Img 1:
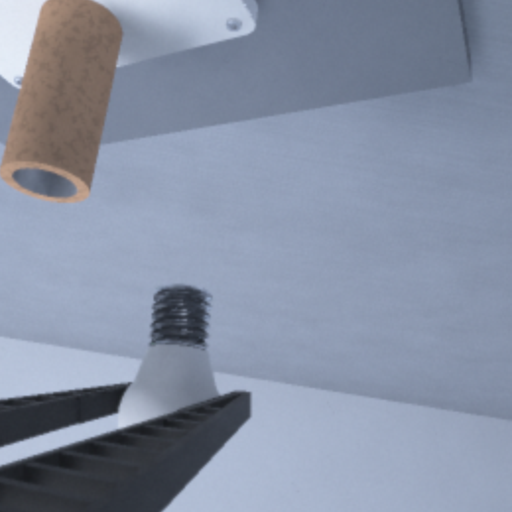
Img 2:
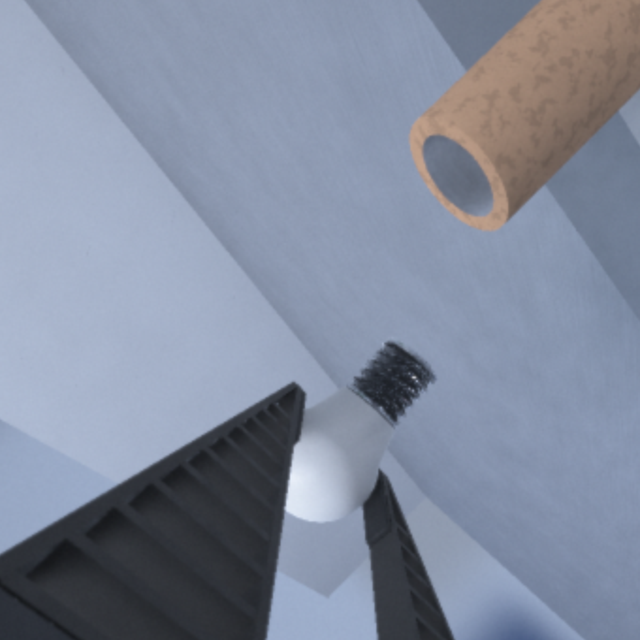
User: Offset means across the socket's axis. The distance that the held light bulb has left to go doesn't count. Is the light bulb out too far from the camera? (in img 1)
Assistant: Yes

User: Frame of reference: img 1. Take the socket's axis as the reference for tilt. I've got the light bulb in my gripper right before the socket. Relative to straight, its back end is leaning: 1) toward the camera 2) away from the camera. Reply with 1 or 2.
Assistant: 1

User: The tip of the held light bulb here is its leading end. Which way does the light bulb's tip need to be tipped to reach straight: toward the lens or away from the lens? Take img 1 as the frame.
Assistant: Toward the lens, by 2.7°.

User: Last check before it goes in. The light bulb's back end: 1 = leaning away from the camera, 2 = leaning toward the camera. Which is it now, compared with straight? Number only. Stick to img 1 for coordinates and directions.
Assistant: 2

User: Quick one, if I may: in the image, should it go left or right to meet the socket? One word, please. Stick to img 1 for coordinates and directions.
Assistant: left

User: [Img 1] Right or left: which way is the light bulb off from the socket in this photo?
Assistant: It's off to the right.

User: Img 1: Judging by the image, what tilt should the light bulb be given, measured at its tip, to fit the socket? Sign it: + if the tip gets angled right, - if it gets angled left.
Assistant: 3.5°

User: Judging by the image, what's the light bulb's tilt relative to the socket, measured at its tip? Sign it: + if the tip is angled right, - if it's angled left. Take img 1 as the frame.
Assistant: -3.5°

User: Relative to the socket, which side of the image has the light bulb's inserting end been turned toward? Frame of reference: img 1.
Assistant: Left
